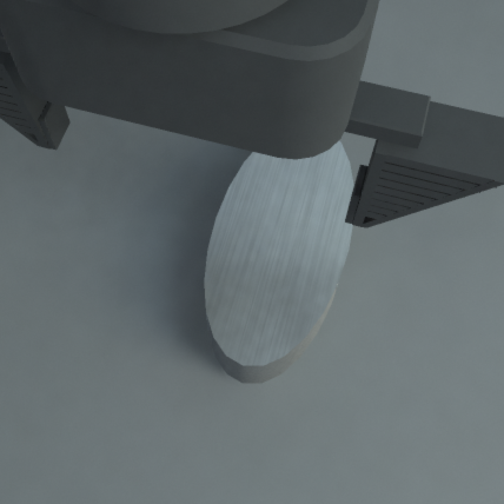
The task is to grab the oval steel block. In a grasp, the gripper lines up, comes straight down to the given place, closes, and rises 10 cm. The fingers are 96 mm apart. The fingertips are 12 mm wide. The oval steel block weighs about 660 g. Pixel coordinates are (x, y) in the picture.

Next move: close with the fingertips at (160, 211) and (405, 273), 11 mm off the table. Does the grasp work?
Yes
